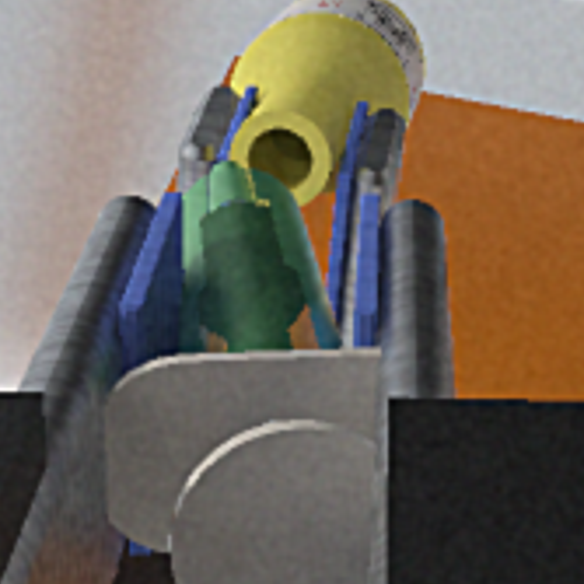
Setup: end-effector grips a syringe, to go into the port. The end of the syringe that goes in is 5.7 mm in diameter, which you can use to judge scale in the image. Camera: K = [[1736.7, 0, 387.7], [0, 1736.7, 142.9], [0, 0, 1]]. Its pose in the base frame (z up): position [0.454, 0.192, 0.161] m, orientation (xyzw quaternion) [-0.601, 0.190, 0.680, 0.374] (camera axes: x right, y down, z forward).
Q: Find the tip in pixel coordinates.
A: (228, 178)
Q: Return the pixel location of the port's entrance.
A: (279, 160)
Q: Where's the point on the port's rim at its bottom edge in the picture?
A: (280, 192)
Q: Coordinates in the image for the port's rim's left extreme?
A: (247, 159)
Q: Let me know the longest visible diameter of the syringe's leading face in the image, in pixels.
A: 37
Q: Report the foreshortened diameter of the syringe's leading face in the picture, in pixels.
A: 35
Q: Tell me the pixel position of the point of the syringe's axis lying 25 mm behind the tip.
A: (239, 239)
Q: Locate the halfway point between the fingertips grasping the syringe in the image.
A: (272, 303)
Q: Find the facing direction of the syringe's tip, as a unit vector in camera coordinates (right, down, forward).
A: [-0.14, -0.24, 0.96]
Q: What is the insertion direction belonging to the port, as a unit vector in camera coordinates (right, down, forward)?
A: [0.10, -0.22, 0.97]
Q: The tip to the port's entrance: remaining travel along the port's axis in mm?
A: 26.5 mm
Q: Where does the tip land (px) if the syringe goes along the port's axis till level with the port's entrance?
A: (264, 131)
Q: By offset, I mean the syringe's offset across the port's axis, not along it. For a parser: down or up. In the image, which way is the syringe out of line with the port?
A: up
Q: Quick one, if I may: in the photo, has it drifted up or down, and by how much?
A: Up, 4.0 mm
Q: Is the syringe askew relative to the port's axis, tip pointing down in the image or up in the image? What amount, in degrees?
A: 1° up
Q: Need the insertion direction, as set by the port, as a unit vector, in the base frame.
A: [-0.49, 0.86, 0.15]
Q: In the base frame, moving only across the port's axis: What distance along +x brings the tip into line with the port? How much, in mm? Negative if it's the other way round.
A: -3.4
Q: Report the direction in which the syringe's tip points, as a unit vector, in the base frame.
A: [-0.47, 0.80, 0.38]
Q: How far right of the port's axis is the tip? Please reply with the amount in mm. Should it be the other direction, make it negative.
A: -2.0
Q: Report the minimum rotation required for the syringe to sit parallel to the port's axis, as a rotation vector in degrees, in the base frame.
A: [-12, -7, -1]
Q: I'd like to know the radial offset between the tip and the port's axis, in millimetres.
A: 4.5
